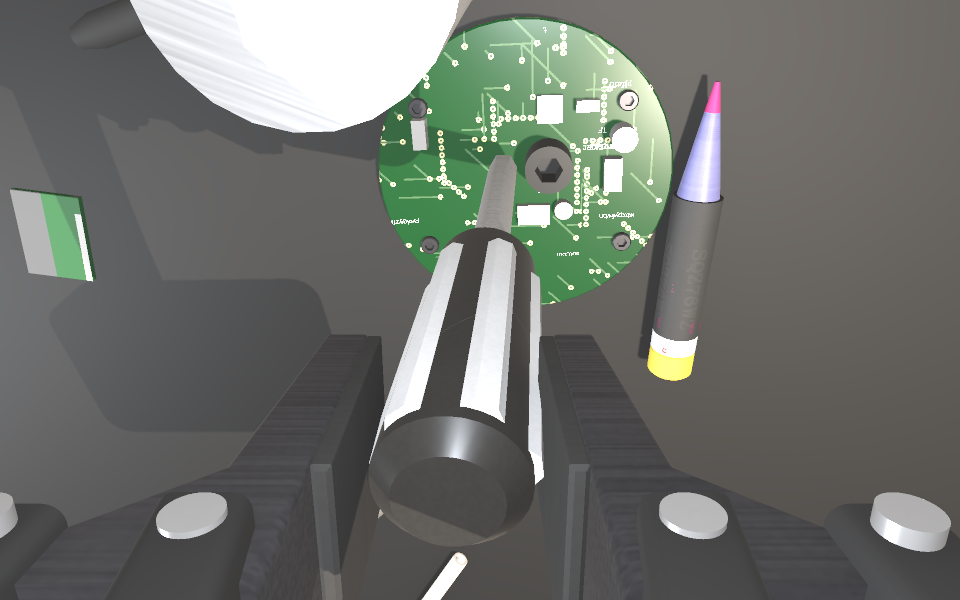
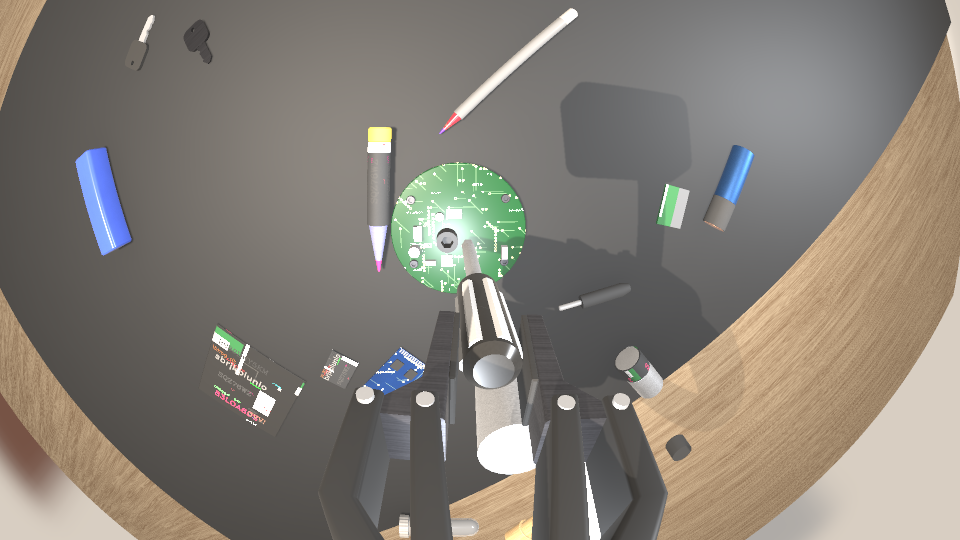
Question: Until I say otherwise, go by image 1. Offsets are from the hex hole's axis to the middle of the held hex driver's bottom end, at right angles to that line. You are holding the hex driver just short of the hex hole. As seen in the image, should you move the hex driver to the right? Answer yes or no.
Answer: Yes
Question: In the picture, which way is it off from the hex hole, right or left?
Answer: left
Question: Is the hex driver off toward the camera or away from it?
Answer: toward
